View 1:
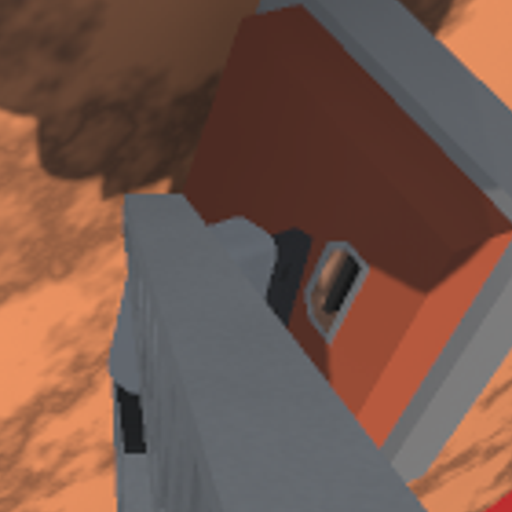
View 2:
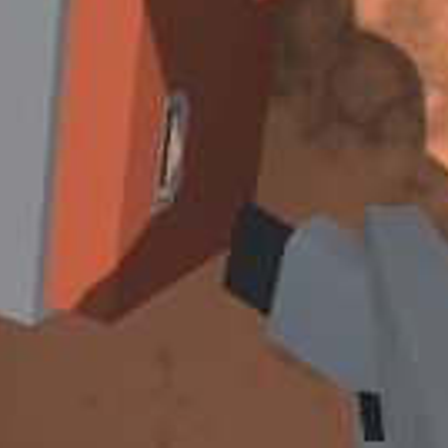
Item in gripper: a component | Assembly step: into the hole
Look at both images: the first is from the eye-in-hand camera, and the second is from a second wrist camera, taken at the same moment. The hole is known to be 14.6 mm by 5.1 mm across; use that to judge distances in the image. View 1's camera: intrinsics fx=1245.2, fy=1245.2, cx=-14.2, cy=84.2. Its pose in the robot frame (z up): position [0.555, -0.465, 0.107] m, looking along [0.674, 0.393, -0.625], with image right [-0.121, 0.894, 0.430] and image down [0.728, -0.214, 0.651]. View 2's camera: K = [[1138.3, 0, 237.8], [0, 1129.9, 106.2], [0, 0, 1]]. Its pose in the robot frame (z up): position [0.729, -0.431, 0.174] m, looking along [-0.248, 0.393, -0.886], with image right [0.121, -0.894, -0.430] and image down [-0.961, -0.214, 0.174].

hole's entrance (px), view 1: [332, 287]

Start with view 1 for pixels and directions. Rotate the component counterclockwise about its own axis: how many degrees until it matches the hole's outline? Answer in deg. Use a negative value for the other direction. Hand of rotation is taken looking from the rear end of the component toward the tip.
-16

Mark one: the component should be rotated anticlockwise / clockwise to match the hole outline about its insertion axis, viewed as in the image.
clockwise
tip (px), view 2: [238, 241]

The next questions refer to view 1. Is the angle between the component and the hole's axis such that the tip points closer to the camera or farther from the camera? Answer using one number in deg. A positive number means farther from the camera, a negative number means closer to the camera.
15

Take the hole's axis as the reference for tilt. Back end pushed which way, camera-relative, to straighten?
Away from the camera.
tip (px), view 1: [286, 276]

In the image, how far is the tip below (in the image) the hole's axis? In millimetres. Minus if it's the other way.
-3.2
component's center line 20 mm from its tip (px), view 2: [360, 319]
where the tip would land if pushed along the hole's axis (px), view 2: [159, 218]
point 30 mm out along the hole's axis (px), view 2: [376, 204]
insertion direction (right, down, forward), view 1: [0.89, -0.21, 0.39]

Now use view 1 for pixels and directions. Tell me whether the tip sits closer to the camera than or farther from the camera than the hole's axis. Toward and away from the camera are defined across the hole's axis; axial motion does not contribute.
closer
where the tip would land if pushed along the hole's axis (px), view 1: [362, 250]
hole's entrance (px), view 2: [171, 151]
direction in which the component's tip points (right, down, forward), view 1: [0.78, -0.14, 0.61]
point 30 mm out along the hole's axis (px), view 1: [145, 353]
